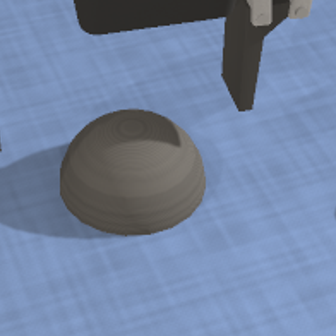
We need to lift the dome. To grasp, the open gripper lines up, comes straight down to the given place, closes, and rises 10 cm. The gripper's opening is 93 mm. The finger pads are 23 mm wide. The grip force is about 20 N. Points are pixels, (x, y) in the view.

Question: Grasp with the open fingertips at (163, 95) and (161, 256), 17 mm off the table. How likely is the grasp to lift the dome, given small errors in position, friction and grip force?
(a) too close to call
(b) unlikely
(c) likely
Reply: a
